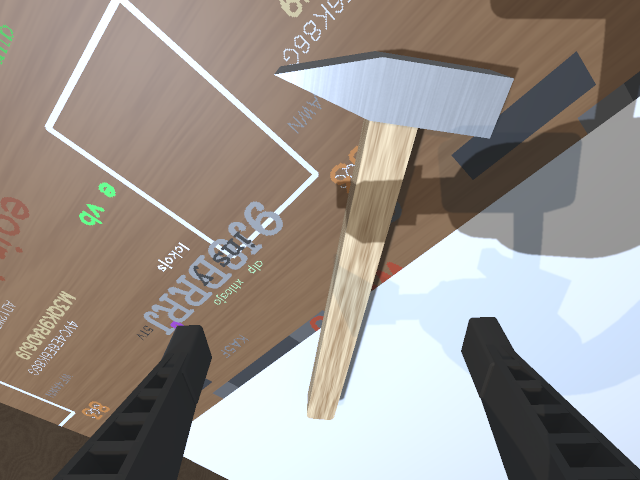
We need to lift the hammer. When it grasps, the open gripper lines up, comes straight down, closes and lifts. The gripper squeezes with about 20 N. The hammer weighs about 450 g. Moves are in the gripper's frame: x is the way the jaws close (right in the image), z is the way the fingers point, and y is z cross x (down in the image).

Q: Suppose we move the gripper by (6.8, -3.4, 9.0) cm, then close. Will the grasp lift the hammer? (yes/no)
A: no

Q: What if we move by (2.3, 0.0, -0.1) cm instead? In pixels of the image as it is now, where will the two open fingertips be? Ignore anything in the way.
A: (280, 341) and (541, 334)

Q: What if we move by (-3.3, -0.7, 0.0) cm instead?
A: (95, 328) and (355, 321)

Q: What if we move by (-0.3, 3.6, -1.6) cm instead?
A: (208, 453) and (451, 449)

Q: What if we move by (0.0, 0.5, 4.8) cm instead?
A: (239, 263) and (424, 257)

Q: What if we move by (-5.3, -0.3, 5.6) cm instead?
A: (122, 241) and (300, 234)

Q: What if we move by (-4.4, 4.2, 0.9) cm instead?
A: (128, 397) and (325, 393)

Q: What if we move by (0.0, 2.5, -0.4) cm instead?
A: (220, 400) and (454, 395)

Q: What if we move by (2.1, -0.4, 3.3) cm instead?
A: (284, 265) and (493, 258)
